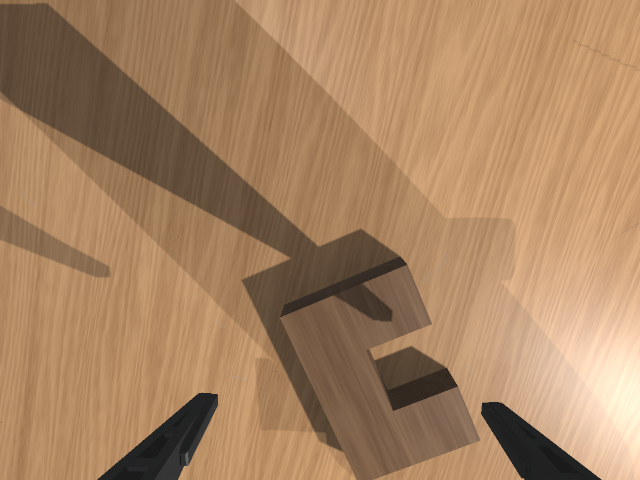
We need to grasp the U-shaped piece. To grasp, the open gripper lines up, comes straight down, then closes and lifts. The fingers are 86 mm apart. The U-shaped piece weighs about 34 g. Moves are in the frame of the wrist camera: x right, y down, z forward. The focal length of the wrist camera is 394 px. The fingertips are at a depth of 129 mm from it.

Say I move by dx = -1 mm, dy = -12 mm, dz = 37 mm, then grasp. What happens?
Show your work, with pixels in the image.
Open fingertips: (237, 336) and (441, 342)
Their height above the table: 6 mm
Way in: clear.
The fingers overlap it by 10 mm from their tips.
Width at the pads: 30 mm
Once gripped, the pads press on it about 25° from head-on.
Weight: about 34 g
Center of mass: (373, 373), 19 mm horizontally from the middle of where it's gripped
The pads can hold that.
Answer: It's held firmly, and lifts cleanly.
